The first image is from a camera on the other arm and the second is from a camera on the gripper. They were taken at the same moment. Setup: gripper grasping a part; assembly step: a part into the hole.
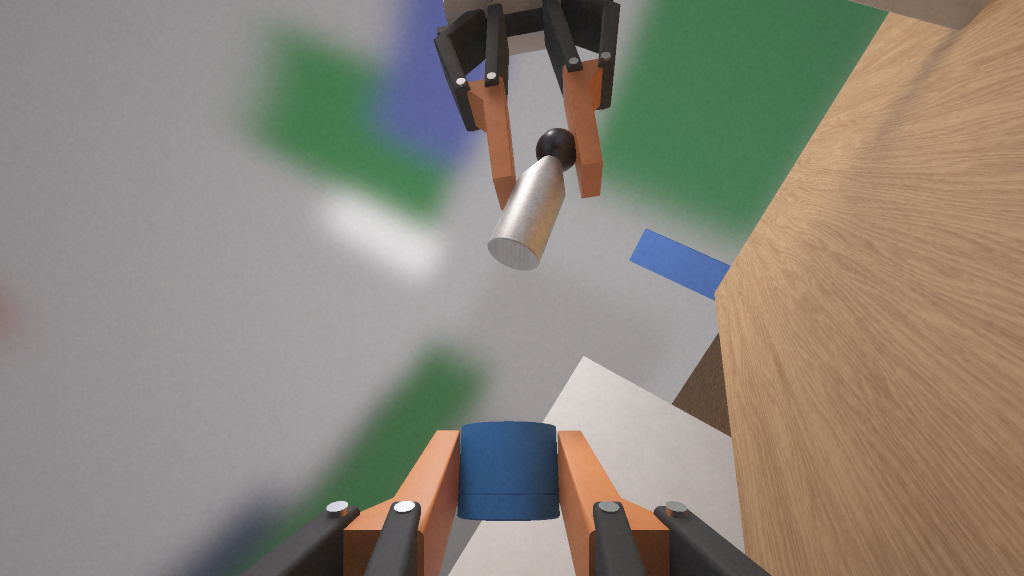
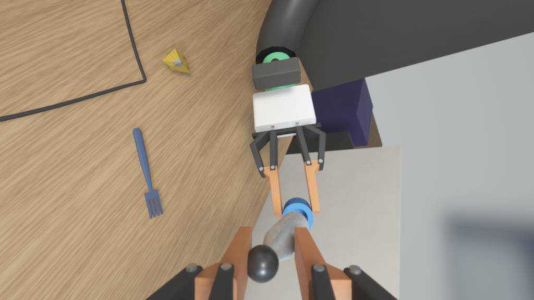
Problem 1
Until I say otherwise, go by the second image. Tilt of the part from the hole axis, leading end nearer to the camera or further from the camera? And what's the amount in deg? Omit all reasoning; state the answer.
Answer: 2 degrees nearer
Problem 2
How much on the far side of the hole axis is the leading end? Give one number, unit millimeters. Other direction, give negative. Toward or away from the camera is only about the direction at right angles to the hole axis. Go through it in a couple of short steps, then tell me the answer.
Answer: The second image: leading end at (295, 224), hole at (297, 218)
The first image: leading end at (512, 255), hole at (508, 427)
Let g be the gap along the axis, d the offset away from the second image's camera, and s the offset to the right in the second image
s ≈ -2.7 mm
In the second image it looks 4.5 mm out along the axis: 0.31 g + 0.95 d + 0.02 s = 4.5
In the first image it looks 67.2 mm out along the axis: 0.99 g - 0.12 d - 0.01 s = 67.2
Solving: g = 65.8 mm, d = -16.7 mm
Final answer: -16.7
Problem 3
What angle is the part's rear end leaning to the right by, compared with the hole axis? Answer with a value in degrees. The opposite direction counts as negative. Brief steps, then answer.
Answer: Leading end at (295, 224)
50 mm back along its center line: (270, 253)
If it were straight, that would be at (296, 252)
The difference has a component of 27.0 px to the left
At about 1.58 px/mm, that's 27.0 / 1.58 = 17.1 mm
Its rear end leans asin(17.1 / 50) = 20° that way, so its leading end points to the right
Final answer: -20
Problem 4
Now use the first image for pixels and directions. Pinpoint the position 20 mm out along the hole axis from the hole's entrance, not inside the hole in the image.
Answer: (509, 375)
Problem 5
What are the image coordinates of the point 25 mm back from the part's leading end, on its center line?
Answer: (532, 209)
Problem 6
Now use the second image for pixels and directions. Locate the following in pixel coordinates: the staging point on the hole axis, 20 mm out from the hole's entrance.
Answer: (298, 224)
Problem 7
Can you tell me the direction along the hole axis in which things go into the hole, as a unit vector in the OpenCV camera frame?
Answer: [0.11, 0.00, 0.99]
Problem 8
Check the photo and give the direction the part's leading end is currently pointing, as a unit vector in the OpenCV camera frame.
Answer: [0.44, -0.07, 0.89]
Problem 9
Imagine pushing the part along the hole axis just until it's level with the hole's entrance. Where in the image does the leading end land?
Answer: (294, 204)
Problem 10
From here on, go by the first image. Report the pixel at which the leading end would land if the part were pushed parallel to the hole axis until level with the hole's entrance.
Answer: (512, 421)
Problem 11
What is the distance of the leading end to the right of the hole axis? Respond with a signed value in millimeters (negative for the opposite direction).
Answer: +1.5
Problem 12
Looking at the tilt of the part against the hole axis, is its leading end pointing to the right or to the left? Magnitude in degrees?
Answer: 20 degrees left
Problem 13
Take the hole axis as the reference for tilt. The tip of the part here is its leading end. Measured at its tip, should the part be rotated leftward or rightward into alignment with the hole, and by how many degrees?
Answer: Rightward, 20°
